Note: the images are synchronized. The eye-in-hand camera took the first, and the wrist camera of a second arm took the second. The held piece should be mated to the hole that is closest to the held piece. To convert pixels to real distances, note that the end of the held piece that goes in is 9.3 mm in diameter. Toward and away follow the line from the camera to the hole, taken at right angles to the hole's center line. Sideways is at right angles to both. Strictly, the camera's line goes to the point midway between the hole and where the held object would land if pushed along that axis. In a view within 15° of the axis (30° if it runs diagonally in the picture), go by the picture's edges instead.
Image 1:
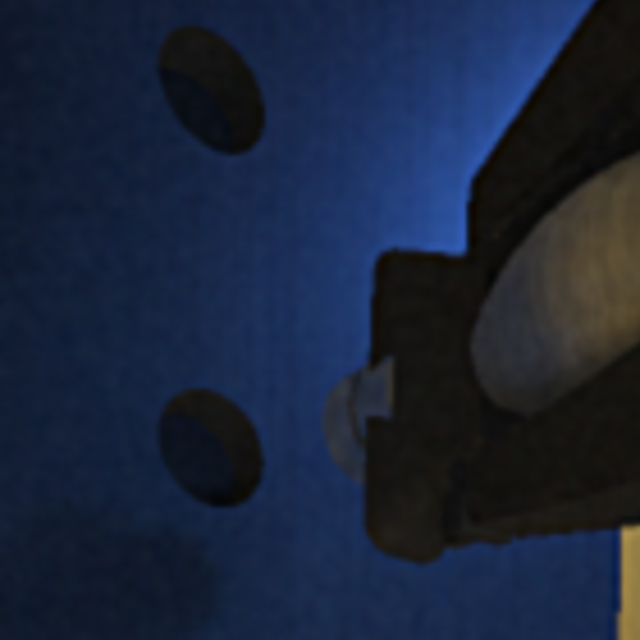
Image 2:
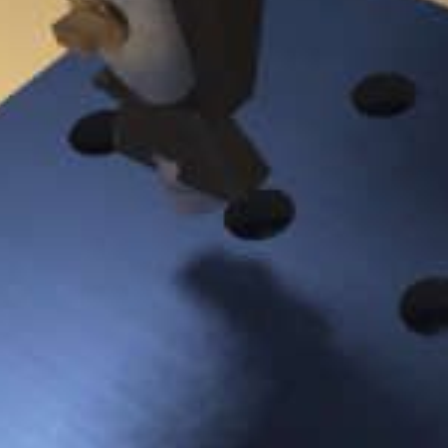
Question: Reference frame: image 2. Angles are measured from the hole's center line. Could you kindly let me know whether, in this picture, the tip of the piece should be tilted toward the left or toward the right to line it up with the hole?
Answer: The tip should be tilted toward the left.
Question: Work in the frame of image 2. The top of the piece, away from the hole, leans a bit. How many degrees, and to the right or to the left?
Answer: 2.5° to the left
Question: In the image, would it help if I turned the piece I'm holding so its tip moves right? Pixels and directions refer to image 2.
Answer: No
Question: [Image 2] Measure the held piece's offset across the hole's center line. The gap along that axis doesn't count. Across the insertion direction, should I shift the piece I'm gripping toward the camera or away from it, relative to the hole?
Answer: I should shift it away from the camera.
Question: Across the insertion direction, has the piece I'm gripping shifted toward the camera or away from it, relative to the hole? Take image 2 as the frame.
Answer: It has shifted toward the camera.
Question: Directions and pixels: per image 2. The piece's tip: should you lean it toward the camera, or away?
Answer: away
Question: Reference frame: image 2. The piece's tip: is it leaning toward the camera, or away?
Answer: toward
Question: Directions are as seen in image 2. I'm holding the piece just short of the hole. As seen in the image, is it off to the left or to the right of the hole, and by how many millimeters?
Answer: To the left, 7.2 mm
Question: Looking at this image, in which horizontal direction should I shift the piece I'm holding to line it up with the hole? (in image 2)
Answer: To the right.
